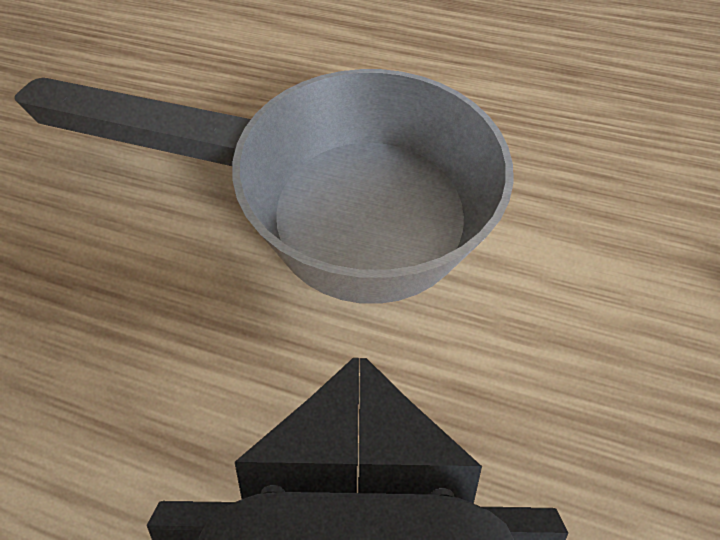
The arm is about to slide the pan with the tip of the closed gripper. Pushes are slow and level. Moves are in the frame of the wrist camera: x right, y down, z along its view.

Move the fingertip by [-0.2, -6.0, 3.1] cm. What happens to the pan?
It slides along with almost no turn.

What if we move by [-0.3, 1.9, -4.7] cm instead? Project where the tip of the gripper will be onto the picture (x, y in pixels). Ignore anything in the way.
[344, 519]
